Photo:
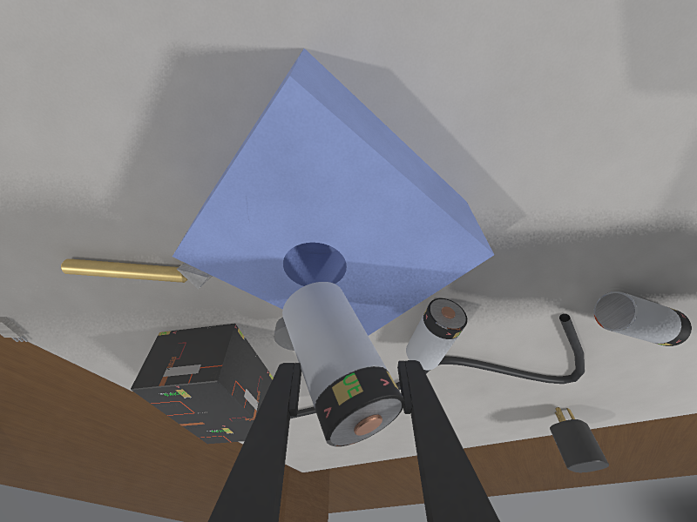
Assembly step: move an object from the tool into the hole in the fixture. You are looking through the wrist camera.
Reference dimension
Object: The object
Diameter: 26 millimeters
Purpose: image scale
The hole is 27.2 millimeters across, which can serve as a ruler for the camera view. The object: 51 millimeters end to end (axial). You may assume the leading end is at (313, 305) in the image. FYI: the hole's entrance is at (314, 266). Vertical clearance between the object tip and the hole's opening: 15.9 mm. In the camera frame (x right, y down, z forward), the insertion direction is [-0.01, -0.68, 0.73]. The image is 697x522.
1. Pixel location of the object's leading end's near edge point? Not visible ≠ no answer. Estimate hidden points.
(315, 281)
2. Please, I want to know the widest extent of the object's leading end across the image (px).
65 px
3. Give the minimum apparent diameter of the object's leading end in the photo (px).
41 px
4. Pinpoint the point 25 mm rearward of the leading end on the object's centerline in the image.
(336, 355)
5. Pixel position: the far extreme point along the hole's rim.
(312, 288)
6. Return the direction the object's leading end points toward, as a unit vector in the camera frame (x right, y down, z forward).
[-0.39, -0.60, 0.70]
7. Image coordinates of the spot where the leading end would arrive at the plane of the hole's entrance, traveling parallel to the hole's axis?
(316, 277)
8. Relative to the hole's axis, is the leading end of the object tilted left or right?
left
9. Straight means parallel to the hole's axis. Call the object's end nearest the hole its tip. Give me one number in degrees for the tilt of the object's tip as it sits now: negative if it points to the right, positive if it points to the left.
+22°
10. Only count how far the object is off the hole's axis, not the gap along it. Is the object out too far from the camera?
Yes
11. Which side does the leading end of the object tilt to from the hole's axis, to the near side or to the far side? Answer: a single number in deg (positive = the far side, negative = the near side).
5
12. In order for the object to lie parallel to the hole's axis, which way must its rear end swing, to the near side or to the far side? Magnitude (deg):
far side, 5 deg
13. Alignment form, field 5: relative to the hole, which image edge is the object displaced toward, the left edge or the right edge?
Right edge
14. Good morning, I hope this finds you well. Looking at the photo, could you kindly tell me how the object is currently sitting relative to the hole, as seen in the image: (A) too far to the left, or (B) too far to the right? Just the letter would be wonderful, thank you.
B
